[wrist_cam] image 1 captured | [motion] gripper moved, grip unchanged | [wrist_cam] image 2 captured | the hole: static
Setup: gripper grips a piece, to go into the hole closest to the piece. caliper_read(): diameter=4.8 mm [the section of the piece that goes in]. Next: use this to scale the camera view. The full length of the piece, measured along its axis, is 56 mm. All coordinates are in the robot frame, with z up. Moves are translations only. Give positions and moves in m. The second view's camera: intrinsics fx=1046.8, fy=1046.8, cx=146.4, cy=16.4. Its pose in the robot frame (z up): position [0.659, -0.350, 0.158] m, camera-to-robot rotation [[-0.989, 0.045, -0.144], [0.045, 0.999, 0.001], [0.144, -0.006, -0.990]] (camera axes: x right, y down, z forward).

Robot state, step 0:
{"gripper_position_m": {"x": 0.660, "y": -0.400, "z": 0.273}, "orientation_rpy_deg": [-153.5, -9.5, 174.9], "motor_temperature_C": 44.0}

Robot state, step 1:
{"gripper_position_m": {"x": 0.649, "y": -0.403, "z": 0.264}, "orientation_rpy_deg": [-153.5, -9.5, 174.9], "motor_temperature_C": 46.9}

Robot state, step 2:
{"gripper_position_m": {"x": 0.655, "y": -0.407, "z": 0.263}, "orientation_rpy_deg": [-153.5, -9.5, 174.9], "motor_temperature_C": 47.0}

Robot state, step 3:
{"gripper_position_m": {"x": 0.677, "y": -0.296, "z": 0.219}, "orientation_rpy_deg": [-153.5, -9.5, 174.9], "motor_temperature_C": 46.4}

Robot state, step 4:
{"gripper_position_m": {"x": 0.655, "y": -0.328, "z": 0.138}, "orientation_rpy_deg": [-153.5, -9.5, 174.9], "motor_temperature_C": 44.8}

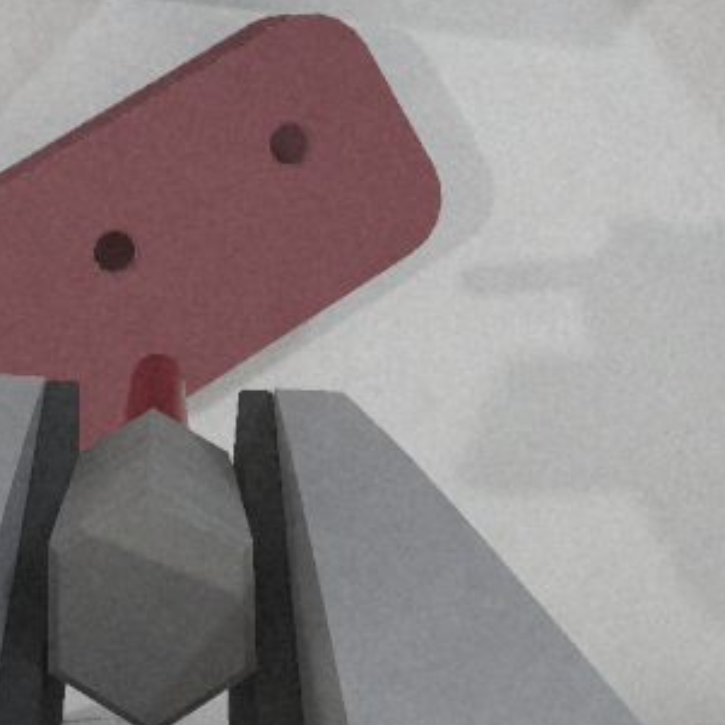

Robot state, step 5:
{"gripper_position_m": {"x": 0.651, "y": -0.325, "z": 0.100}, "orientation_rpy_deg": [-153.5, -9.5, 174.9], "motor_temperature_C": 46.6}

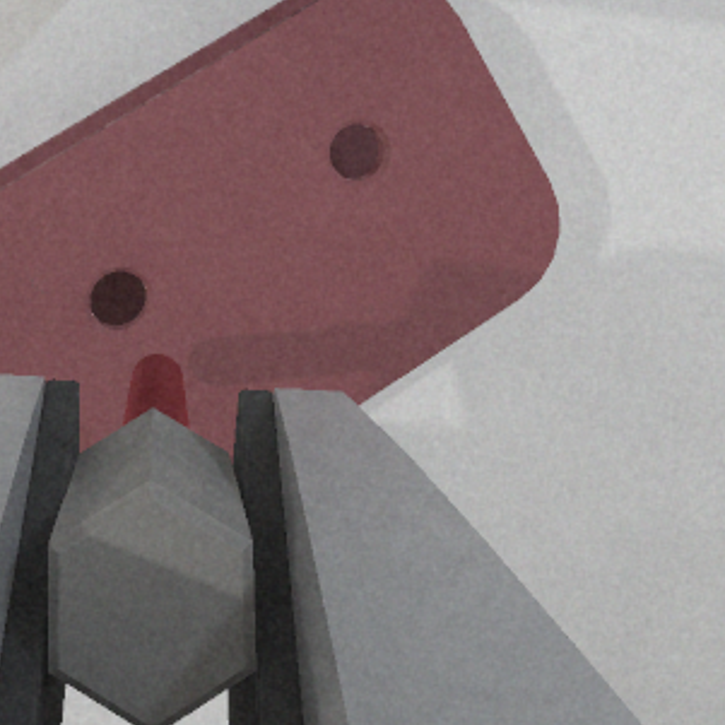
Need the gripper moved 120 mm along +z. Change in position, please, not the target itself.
{"x": 0.000, "y": 0.000, "z": 0.120}
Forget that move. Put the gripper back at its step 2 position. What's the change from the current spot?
{"x": 0.004, "y": -0.082, "z": 0.163}
